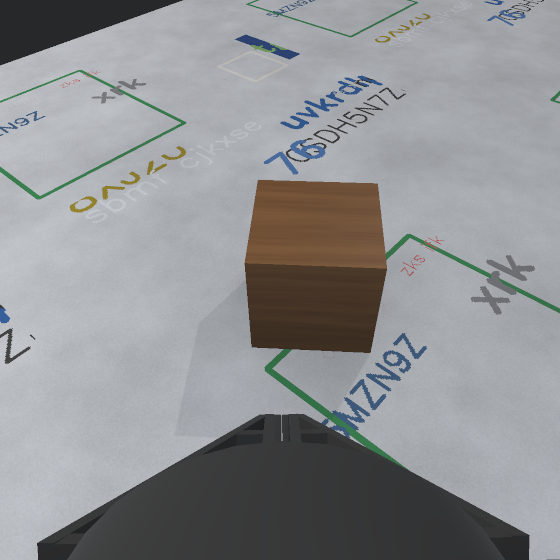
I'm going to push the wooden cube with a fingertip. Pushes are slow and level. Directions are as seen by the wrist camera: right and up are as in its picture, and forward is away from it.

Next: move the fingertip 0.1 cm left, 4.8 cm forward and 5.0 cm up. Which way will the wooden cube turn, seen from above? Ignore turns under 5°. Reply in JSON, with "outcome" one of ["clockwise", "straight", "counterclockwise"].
{"outcome": "clockwise"}

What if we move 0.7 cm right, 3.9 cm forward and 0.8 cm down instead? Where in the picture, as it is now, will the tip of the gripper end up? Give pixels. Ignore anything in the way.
[299, 425]

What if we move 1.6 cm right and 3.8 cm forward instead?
[328, 404]

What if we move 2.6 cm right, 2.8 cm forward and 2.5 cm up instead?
[360, 337]

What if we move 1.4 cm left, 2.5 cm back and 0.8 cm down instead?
[220, 505]

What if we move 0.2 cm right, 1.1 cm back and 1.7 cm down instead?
[291, 519]
